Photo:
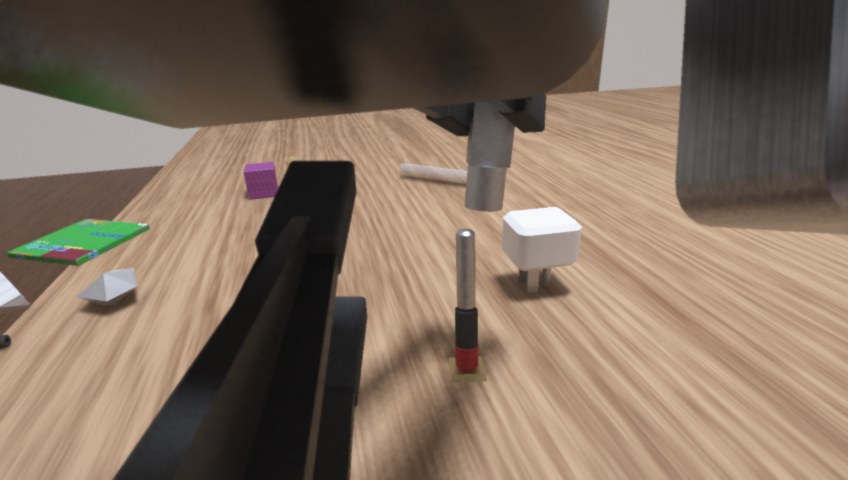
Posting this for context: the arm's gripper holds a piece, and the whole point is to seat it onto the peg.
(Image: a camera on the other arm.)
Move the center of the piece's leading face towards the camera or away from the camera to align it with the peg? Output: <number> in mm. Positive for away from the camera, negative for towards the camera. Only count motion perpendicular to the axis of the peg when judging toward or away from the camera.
-3.0

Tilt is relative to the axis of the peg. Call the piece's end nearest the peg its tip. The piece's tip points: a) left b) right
a

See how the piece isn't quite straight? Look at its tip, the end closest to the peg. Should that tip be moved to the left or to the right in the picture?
Right

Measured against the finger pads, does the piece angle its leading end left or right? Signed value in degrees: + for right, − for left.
-8

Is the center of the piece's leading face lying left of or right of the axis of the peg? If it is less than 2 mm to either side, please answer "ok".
right

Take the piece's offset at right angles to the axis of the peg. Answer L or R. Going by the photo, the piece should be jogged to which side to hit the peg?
L

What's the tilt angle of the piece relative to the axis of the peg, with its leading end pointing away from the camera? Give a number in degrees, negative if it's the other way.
0

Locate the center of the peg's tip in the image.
(465, 230)

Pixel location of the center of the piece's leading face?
(483, 207)

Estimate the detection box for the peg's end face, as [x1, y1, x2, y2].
[458, 228, 472, 231]

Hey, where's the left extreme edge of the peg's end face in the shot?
(458, 230)

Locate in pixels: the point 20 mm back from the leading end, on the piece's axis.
(488, 158)

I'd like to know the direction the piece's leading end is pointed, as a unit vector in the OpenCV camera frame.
[-0.06, 0.95, 0.30]

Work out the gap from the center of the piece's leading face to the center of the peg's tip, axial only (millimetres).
8.7

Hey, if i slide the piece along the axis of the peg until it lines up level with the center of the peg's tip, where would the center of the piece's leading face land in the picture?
(483, 228)
